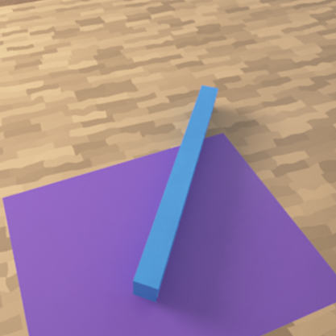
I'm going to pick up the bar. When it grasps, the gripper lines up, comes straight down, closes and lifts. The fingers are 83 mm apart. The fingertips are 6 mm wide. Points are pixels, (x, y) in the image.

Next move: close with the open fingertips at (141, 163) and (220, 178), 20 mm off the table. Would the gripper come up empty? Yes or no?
No
